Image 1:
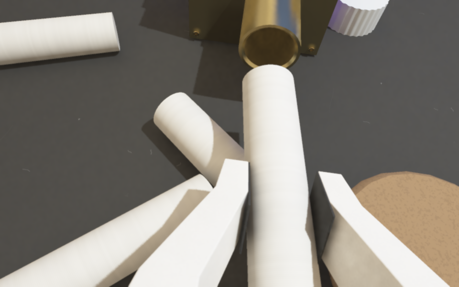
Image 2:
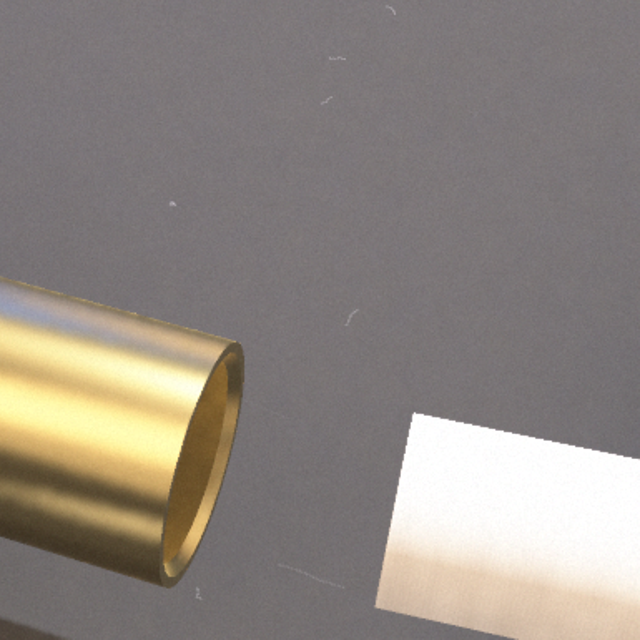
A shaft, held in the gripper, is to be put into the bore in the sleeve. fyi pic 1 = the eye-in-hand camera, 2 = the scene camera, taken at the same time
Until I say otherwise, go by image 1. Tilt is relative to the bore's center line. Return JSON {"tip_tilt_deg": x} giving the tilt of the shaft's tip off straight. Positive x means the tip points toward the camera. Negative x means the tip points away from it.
{"tip_tilt_deg": 2.9}
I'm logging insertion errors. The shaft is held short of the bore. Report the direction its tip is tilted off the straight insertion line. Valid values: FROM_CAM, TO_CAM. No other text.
TO_CAM
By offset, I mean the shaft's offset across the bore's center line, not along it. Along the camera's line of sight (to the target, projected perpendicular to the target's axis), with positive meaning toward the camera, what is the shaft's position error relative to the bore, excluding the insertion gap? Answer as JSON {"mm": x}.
{"mm": 2.3}
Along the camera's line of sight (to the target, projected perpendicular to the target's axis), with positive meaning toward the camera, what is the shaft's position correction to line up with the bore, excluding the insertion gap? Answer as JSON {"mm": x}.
{"mm": -2.3}
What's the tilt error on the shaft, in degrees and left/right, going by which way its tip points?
6.3° left
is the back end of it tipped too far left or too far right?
right
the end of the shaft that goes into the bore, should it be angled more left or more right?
right
